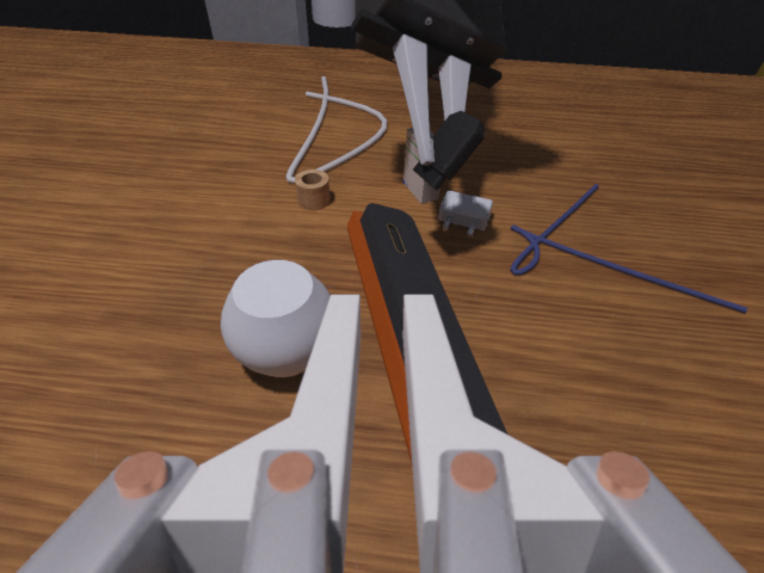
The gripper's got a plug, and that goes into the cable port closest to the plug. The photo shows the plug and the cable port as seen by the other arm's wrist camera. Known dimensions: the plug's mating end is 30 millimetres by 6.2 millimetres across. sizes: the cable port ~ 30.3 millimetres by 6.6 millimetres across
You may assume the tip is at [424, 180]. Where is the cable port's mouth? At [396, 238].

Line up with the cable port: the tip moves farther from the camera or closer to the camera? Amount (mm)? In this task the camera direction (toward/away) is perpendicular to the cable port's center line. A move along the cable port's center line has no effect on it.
Closer, 4 mm
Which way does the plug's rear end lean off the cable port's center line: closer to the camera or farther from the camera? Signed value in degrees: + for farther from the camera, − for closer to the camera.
21
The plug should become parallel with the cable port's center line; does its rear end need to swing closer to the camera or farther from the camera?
Closer
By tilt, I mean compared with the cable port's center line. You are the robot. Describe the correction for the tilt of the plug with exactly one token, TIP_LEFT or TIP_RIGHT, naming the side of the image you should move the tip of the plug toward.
TIP_RIGHT
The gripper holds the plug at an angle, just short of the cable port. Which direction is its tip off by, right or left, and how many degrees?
Left, 8 degrees
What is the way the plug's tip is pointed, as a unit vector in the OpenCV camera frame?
[-0.61, 0.75, 0.26]
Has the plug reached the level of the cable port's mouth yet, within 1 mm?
No
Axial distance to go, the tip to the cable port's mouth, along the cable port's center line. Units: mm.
45 mm
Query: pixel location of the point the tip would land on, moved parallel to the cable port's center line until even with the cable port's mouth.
[393, 233]
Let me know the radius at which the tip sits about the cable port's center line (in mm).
5 mm
